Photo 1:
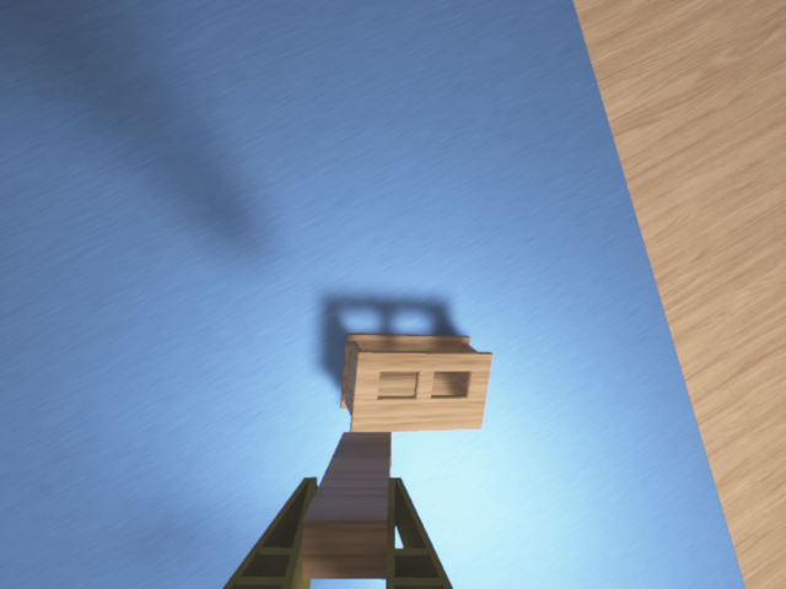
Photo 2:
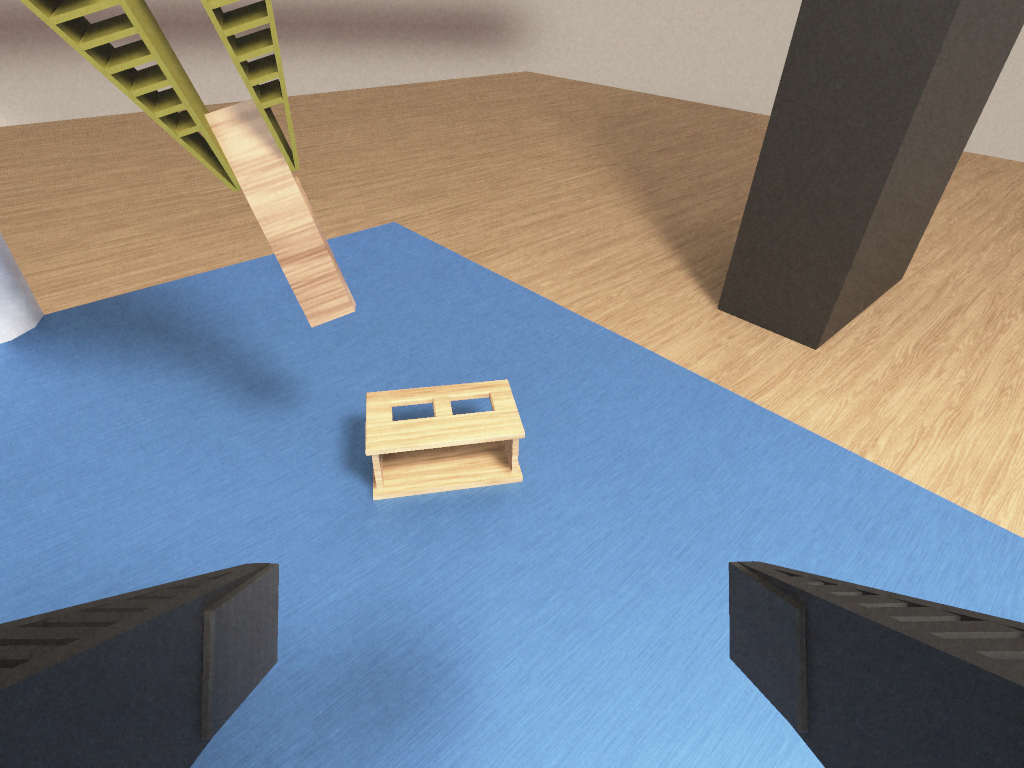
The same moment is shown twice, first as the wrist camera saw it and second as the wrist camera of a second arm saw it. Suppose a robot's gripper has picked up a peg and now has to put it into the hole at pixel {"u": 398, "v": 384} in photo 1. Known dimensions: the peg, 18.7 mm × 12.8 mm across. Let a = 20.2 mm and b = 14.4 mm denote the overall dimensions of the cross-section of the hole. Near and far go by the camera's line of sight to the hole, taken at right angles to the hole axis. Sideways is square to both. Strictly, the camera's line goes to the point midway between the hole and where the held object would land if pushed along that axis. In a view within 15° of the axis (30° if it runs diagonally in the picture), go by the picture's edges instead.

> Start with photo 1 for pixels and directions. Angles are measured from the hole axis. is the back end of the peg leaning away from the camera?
no

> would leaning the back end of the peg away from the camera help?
yes

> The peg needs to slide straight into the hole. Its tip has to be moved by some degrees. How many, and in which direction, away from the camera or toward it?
21 degrees, toward the camera.

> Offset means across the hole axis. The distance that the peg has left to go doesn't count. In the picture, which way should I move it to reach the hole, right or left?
right

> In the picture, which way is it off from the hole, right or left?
left

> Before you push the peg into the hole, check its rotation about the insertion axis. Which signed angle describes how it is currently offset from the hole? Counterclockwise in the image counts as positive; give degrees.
+4°

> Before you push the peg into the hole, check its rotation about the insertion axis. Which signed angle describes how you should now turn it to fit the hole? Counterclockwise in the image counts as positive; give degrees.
-4°

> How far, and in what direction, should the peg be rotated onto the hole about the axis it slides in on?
4 degrees clockwise

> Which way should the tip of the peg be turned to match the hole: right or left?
Left

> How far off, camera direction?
13 mm too close to the camera.
